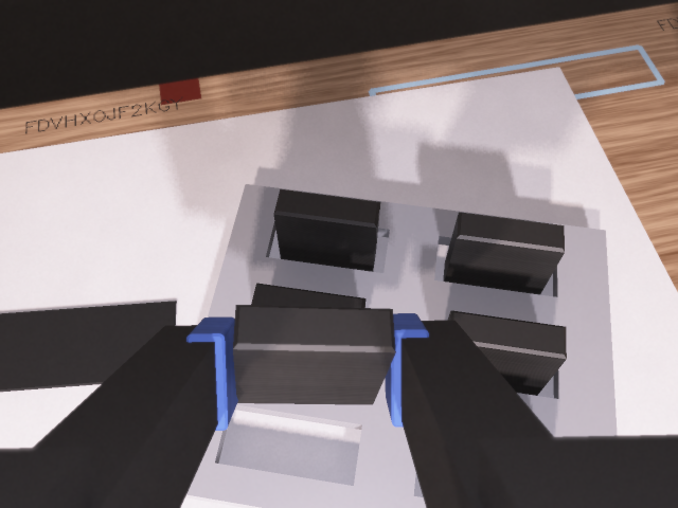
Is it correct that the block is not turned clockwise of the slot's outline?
Yes

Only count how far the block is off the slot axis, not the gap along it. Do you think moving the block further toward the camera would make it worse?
No

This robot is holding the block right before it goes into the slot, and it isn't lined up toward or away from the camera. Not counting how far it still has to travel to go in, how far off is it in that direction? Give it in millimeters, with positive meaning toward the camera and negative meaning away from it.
-2.8 mm

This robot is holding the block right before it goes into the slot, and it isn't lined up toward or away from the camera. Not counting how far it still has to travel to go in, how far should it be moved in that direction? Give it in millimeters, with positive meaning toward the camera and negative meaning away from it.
+2.8 mm

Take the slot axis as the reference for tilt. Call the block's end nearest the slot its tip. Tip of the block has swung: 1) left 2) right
1

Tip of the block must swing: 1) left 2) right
2

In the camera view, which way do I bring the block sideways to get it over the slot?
To the left
